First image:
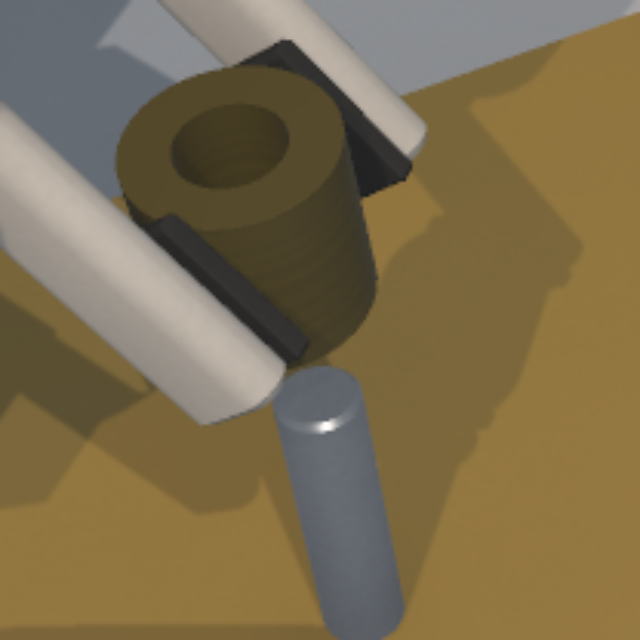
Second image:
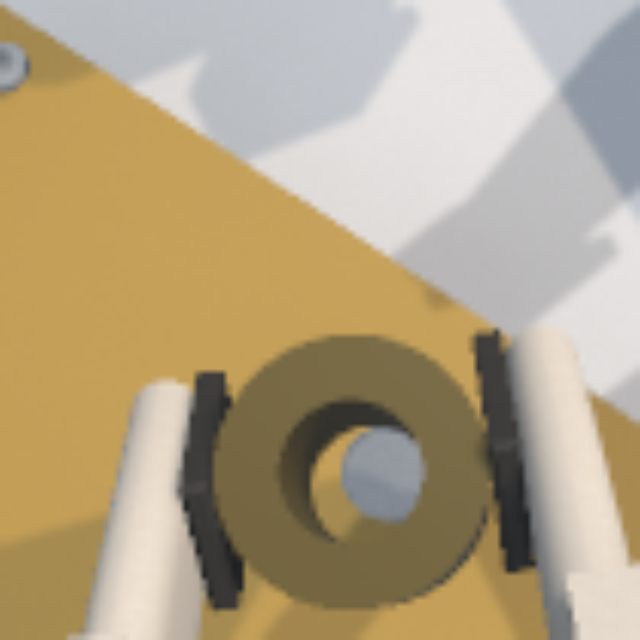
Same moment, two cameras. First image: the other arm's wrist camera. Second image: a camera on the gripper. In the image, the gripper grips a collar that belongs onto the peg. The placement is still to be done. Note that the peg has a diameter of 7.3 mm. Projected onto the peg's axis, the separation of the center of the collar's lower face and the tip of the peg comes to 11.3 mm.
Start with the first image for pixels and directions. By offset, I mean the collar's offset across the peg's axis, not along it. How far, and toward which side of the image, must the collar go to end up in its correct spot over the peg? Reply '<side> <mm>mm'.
right 1.7mm
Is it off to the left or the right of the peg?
left
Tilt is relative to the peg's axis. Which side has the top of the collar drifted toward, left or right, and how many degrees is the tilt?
Left, 2°
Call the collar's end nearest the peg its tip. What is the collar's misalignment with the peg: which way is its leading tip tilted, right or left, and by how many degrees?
Right, 2 degrees
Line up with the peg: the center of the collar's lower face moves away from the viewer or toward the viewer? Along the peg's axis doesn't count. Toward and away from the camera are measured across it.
Toward
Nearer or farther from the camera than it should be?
farther
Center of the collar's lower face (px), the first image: x=271, y=293
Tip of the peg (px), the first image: x=316, y=394
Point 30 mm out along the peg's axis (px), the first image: x=254, y=109
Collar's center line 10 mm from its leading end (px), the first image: x=246, y=203
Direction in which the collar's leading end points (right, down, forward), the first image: [0.07, 0.61, 0.79]
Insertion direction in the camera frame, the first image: [0.05, 0.66, 0.75]
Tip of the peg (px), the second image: x=386, y=472
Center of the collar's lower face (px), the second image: x=373, y=487
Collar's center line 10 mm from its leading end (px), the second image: x=359, y=478
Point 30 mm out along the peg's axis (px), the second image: x=314, y=442
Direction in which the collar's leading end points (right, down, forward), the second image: [0.10, 0.15, 0.98]
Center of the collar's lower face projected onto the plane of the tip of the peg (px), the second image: x=394, y=494
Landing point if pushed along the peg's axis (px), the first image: x=294, y=393
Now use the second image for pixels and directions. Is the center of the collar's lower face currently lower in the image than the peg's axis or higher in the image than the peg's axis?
Lower
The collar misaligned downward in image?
Yes
